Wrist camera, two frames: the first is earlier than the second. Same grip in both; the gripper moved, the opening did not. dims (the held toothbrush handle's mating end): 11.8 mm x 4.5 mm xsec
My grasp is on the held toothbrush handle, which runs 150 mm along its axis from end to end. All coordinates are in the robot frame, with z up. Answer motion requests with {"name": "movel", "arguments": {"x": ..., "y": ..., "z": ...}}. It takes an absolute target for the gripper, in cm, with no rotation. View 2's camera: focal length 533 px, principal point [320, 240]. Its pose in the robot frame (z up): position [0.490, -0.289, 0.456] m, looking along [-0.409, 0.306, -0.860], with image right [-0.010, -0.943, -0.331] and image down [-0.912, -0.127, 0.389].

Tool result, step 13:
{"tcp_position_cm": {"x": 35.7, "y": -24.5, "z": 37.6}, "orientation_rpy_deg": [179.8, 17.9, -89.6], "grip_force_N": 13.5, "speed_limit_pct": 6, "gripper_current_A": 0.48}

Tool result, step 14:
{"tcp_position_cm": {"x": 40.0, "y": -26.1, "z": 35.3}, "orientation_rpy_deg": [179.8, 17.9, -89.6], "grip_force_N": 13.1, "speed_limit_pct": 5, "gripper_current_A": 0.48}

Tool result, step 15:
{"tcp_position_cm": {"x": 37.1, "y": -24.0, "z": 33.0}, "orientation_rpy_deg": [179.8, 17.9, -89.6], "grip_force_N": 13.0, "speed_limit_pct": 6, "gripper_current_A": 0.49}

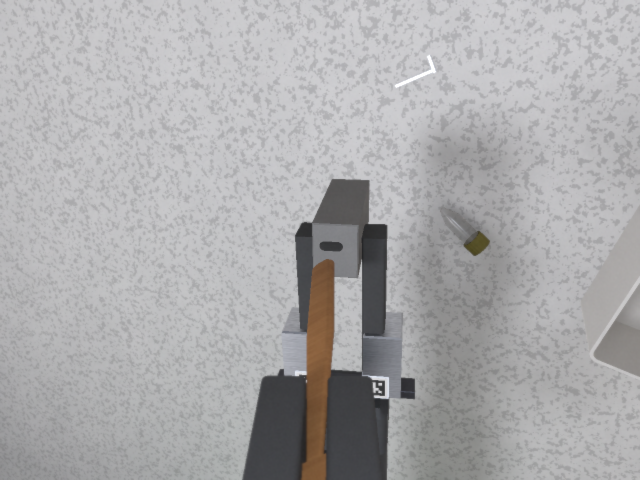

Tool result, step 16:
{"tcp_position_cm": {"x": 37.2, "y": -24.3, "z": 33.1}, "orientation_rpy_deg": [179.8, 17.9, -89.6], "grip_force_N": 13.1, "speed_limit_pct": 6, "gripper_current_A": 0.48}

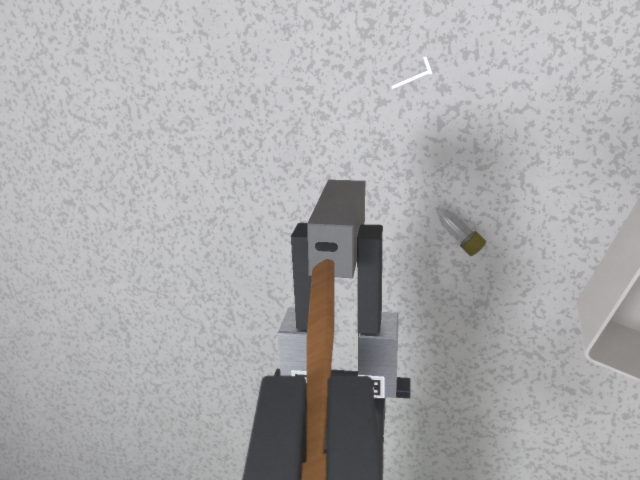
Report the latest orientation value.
[179.8, 17.9, -89.6]
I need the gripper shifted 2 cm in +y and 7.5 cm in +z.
{"name": "movel", "arguments": {"x": 37.2, "y": -22.3, "z": 40.6}}
